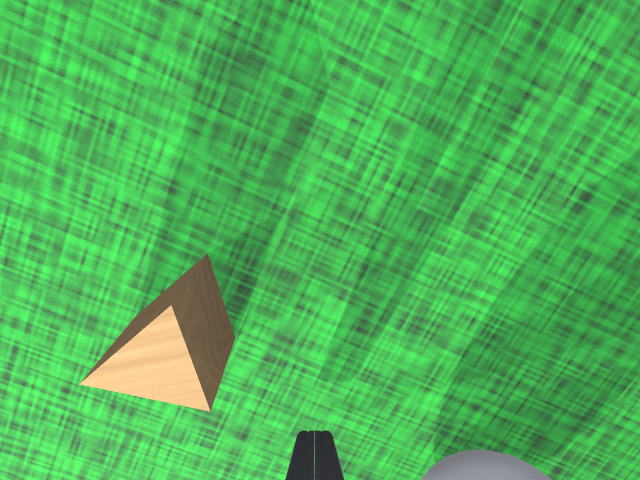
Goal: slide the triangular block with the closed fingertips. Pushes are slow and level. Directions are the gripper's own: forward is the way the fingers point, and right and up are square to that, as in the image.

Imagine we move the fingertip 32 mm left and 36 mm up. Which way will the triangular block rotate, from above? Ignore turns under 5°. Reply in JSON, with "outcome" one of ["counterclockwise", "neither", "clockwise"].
{"outcome": "neither"}

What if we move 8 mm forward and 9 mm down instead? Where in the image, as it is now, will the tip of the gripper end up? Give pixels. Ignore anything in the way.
(313, 438)

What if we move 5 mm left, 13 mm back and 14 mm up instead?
(299, 428)
